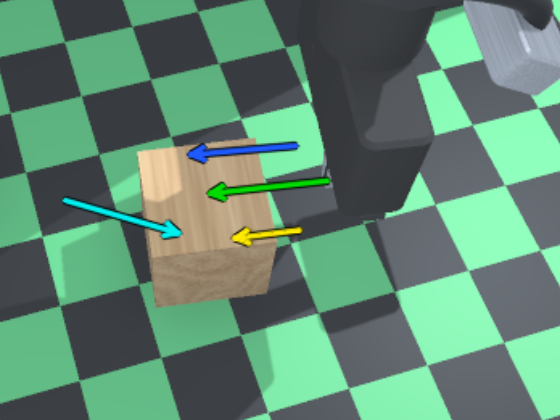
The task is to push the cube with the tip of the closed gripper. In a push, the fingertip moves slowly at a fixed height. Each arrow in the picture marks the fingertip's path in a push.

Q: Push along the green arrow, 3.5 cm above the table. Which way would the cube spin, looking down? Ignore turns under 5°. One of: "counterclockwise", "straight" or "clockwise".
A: counterclockwise

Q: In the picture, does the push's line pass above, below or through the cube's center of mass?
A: Above it

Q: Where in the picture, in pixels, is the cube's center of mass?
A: (204, 224)

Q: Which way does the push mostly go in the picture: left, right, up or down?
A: left

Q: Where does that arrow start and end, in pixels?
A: From (327, 180) to (210, 193)
